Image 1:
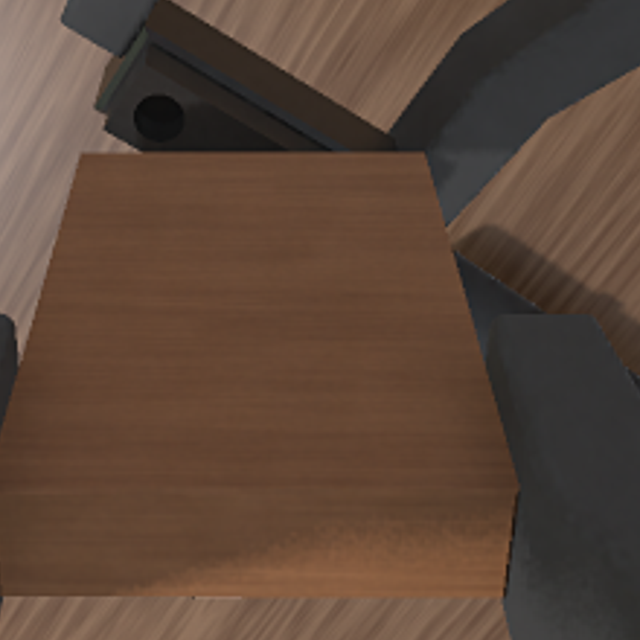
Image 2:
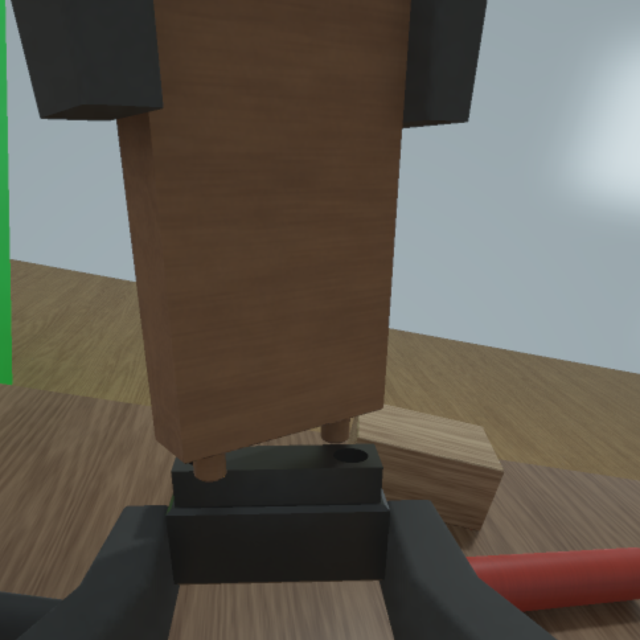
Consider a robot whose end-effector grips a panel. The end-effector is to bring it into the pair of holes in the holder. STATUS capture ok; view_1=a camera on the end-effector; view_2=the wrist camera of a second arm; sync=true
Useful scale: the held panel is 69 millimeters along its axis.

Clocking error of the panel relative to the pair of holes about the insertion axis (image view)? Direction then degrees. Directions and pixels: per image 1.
CCW 33 deg

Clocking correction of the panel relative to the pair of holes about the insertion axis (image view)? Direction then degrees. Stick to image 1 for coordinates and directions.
CW 33 deg

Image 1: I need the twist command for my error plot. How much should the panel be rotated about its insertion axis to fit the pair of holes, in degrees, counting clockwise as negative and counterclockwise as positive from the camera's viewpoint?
-33°
